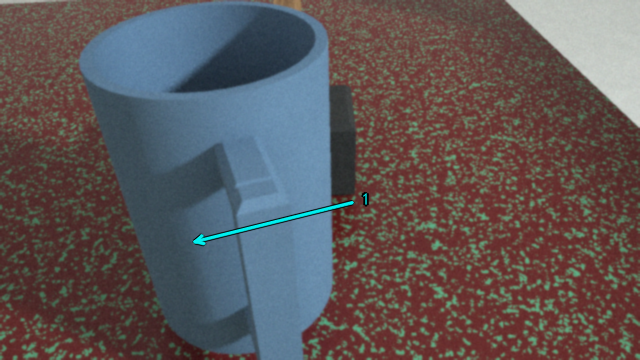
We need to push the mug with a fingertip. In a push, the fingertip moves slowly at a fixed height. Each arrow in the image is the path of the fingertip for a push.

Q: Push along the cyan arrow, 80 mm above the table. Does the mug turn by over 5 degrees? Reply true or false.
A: true
